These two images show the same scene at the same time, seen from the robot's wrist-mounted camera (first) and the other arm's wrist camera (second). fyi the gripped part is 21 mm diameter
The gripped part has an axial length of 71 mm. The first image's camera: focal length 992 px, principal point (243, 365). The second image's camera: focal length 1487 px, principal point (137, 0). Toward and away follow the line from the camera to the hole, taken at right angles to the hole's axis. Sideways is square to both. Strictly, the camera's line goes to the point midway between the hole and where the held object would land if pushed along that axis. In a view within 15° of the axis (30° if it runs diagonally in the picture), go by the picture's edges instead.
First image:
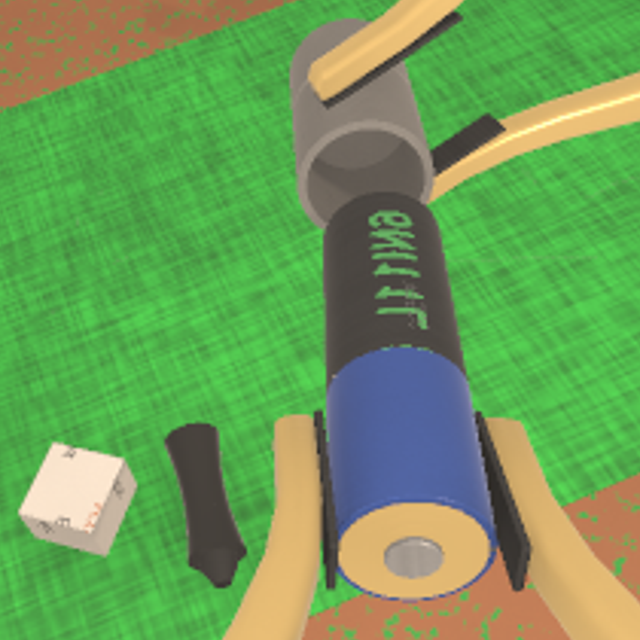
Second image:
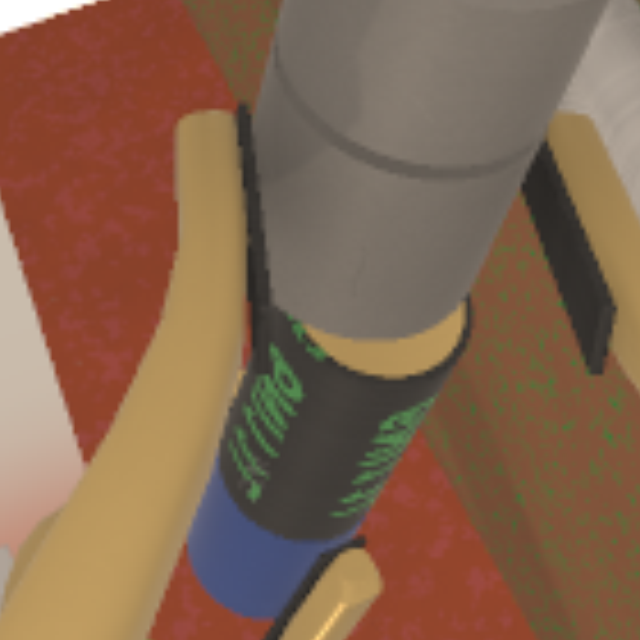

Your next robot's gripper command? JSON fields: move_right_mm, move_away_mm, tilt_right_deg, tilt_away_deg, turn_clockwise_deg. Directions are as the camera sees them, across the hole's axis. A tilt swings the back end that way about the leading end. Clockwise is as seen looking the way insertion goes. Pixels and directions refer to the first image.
{"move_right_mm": -0.9, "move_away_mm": -5.1, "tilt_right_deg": 2, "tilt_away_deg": 1, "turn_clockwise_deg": 0}
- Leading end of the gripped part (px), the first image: (381, 241)
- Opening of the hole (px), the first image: (365, 183)
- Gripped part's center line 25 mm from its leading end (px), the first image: (390, 329)
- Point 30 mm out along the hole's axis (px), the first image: (382, 278)
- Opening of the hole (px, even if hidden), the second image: (354, 231)
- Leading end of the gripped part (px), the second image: (378, 295)
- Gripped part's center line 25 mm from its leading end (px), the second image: (327, 401)
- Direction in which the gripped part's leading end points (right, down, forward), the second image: [0.12, -0.66, -0.74]
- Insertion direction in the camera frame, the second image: [0.10, -0.69, -0.72]
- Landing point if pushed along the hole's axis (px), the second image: (404, 231)
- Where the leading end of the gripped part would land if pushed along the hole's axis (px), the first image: (374, 205)
